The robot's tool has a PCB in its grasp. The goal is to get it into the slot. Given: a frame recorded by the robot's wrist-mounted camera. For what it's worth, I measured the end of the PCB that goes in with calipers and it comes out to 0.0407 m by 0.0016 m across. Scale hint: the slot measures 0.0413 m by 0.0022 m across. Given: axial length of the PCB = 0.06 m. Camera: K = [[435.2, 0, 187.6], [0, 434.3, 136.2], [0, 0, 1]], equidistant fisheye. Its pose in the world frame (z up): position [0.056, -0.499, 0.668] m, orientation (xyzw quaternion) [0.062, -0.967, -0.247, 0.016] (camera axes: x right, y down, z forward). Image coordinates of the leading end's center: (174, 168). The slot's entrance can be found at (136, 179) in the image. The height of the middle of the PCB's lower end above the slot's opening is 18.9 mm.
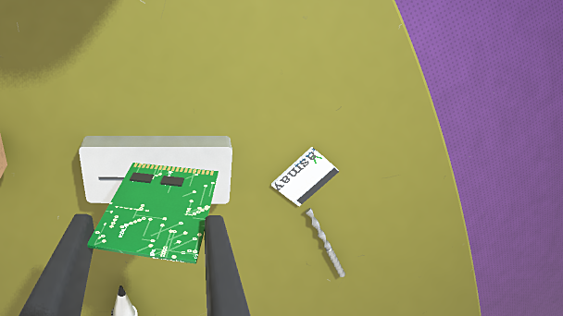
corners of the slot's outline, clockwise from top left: (98, 176), (175, 177), (175, 180), (98, 180)
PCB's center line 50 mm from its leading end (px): (146, 237)
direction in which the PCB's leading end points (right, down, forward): [0.19, -0.46, 0.87]
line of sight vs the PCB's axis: 34 degrees
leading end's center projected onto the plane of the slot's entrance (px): (175, 147)
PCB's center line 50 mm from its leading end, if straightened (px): (171, 240)
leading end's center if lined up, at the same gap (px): (132, 200)
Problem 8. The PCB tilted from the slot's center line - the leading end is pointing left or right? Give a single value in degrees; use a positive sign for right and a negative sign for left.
+11
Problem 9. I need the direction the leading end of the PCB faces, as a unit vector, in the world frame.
[-0.19, -0.01, -0.98]
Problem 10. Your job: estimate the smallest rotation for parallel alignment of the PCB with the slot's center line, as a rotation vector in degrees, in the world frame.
[1, -11, 0]
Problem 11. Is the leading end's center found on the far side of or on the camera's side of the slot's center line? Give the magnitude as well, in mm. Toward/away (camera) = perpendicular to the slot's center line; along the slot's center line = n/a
camera's side, 21.9 mm
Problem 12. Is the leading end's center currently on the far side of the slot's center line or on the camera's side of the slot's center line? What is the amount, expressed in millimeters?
camera's side, 21.9 mm
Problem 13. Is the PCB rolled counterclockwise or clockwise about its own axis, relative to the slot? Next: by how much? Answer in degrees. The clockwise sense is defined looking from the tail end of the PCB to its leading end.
0 degrees
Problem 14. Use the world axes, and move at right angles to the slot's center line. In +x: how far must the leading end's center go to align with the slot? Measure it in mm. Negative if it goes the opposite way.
+18.4
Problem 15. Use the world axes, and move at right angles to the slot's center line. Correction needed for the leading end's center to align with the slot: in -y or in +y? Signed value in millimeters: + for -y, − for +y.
-21.8
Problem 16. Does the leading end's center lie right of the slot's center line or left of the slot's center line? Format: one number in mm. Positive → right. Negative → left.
+18.2
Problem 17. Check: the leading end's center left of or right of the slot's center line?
right
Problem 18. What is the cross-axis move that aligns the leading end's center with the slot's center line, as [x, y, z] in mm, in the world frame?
[18.4, 21.8, 0.0]
